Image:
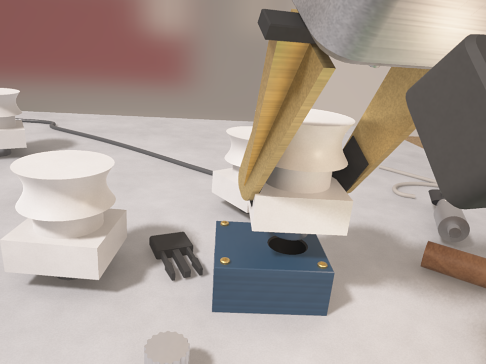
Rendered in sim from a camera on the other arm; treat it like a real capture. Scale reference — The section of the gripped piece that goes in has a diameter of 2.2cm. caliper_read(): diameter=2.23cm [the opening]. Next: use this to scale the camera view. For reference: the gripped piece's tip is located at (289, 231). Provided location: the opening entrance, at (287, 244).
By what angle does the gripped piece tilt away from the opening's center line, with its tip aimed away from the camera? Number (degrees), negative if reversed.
0

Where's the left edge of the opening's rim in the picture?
(269, 241)

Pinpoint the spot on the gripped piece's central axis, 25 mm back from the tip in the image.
(294, 192)

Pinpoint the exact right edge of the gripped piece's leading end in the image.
(307, 234)

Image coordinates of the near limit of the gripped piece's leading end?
(288, 239)

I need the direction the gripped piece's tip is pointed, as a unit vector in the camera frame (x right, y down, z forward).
[-0.08, 0.94, 0.34]

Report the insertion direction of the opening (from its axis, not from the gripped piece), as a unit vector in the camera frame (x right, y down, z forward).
[-0.08, 0.94, 0.34]

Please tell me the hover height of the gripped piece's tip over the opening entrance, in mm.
8.4 mm

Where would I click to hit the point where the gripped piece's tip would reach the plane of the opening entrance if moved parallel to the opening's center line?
(287, 244)
